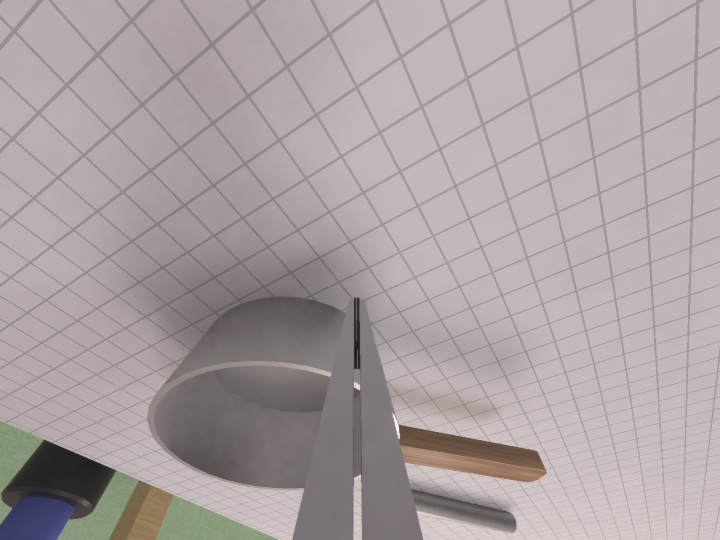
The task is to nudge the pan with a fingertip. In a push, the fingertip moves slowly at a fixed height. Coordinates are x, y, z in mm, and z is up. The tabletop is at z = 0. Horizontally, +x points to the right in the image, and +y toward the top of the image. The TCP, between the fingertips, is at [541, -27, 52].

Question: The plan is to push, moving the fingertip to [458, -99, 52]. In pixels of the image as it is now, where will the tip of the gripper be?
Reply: [216, 401]

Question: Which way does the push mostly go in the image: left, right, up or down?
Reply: left

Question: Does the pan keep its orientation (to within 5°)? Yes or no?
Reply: No
